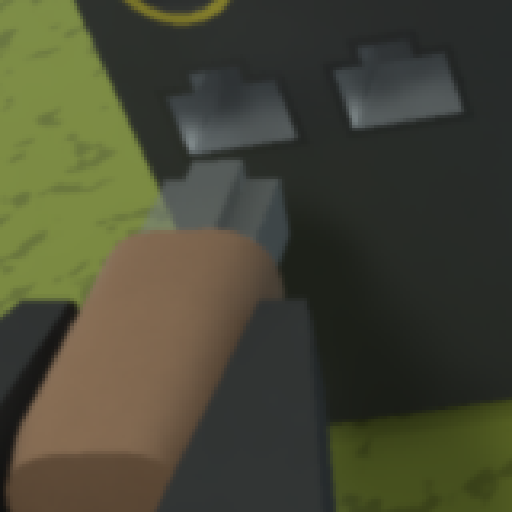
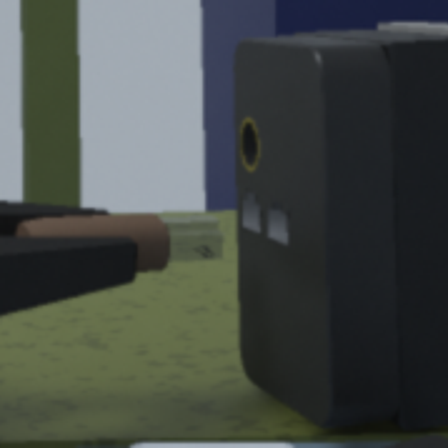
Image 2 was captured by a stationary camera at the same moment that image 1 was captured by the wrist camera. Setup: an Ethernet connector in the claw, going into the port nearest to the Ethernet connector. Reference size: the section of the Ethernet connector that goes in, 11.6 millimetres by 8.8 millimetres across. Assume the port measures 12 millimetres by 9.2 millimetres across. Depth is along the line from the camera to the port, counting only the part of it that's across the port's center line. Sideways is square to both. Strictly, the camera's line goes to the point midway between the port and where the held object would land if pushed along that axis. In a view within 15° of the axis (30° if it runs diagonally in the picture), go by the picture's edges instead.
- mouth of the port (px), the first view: [232, 117]
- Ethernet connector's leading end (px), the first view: [228, 206]
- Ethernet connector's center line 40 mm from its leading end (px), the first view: [132, 435]
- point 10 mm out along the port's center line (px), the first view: [208, 165]
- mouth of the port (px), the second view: [251, 215]
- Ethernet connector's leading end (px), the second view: [214, 238]
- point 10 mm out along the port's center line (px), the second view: [214, 218]
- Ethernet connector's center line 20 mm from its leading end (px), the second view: [140, 242]
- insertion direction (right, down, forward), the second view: [0.94, 0.00, 0.34]
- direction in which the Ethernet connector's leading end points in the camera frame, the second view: [0.92, 0.04, 0.39]
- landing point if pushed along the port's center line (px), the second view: [252, 235]
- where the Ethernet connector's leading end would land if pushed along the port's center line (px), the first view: [251, 157]

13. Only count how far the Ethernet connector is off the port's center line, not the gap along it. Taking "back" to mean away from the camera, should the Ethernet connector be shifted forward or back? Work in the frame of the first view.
forward

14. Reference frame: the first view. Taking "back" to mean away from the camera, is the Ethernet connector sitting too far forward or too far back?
too far back

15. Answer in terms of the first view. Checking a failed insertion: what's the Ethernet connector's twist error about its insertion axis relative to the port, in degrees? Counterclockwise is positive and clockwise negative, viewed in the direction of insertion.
-10°

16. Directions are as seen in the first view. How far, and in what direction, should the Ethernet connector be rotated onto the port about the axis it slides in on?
10 degrees counterclockwise

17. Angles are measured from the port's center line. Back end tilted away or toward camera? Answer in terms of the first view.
toward

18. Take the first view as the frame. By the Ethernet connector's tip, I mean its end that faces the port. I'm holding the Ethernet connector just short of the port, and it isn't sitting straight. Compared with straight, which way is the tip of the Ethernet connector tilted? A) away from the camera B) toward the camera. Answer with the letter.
A
